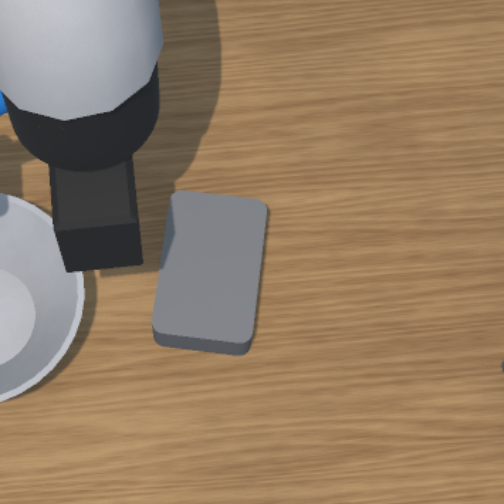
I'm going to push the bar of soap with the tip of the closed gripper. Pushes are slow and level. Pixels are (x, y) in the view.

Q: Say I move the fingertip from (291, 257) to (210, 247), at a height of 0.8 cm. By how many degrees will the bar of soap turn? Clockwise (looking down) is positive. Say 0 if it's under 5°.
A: -29
